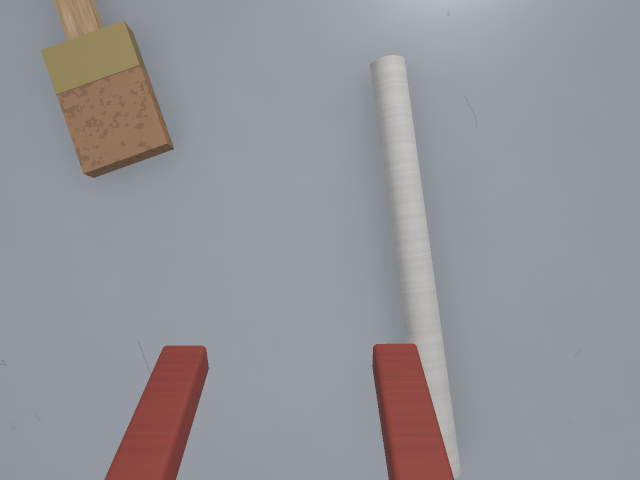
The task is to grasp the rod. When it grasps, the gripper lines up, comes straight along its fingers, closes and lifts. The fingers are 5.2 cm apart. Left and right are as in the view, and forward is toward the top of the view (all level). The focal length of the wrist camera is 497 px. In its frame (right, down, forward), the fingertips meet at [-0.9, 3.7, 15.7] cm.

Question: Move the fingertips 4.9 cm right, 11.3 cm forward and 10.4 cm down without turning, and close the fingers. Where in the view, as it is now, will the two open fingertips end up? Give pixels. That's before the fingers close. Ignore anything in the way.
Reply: [345, 113] and [442, 112]

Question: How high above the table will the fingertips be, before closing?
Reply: 0.8 cm

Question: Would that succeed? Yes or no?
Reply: Yes
